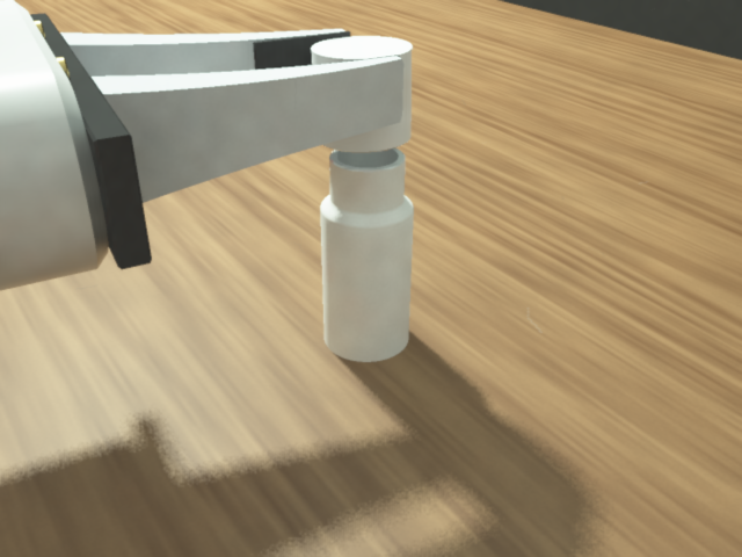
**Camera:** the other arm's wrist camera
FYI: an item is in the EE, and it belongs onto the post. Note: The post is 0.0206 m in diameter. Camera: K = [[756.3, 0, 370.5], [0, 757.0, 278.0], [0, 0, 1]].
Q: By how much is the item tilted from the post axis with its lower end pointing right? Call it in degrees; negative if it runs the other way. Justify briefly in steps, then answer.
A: Lower end at [363, 136]
20 mm back along its center line: [362, 60]
If it were straight, that would be at [364, 61]
The difference has a component of 2.0 px left
At about 3.96 px/mm, that's 2.0 / 3.96 = 0.5 mm
Its upper end leans asin(0.5 / 20) = 1° that way, so its lower end points right
Final answer: 1
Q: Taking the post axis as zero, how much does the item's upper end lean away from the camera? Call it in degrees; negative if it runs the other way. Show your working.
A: Lower end at [363, 136]
20 mm back along its center line: [362, 60]
If it were straight, that would be at [364, 61]
The difference has a component of 0.7 px farther from the camera
At about 1.07 px/mm, that's 0.7 / 1.07 = 0.7 mm
Its upper end leans asin(0.7 / 20) = 2° that way, so its lower end points closer to the camera
Final answer: 2
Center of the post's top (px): [367, 155]
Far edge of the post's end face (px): [367, 142]
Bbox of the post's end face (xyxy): [330, 142, 403, 169]
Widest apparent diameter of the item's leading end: 94 px
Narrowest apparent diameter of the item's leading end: 31 px
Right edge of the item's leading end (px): [411, 135]
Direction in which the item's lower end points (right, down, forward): [0.02, 0.87, 0.49]
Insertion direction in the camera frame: [-0.01, 0.86, 0.52]
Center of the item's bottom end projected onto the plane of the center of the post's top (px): [363, 156]
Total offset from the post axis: 1.0 mm
